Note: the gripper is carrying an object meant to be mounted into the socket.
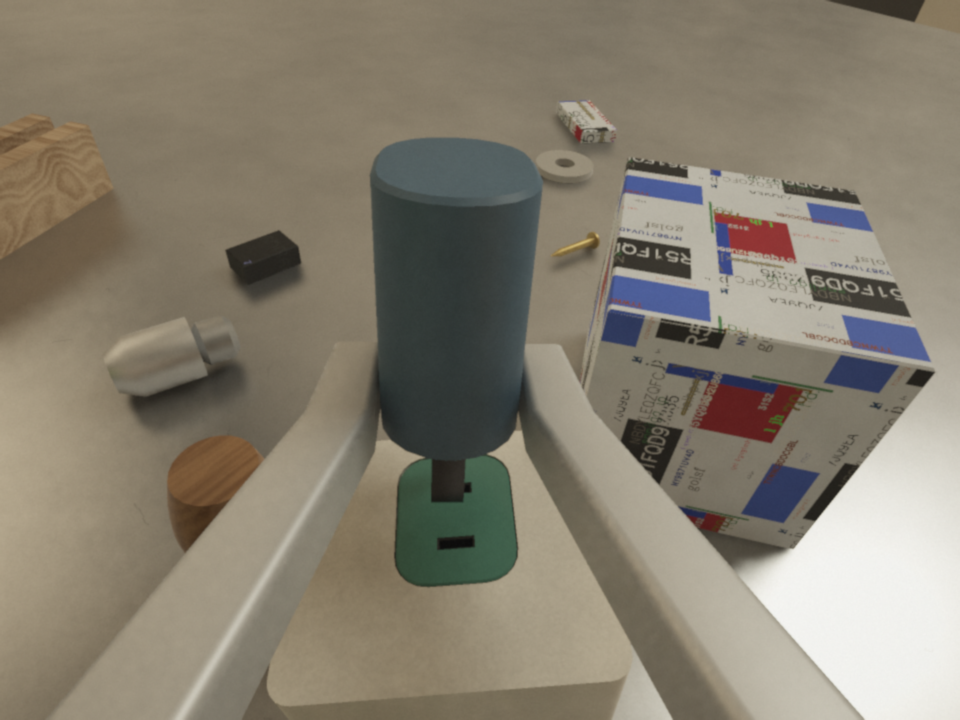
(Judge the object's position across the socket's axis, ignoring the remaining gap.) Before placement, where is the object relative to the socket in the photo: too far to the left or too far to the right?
It's too far to the left.

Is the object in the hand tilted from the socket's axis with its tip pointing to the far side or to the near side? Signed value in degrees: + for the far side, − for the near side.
-10

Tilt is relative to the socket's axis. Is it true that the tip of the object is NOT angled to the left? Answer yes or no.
no

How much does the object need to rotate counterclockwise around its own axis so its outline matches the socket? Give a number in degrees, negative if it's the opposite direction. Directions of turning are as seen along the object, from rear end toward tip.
0

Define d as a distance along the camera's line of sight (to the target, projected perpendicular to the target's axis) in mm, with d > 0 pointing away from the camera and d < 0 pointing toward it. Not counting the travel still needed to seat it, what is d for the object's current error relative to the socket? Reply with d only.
4.9

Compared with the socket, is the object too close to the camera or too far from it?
Too far
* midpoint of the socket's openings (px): (455, 514)
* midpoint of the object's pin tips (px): (446, 477)
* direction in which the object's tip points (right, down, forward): [-0.05, 0.83, 0.55]
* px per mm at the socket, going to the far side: 4.2
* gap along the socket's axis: 6.2 mm
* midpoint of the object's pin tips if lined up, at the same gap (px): (452, 497)
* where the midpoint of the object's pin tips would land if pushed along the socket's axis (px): (448, 494)
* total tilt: 12 degrees
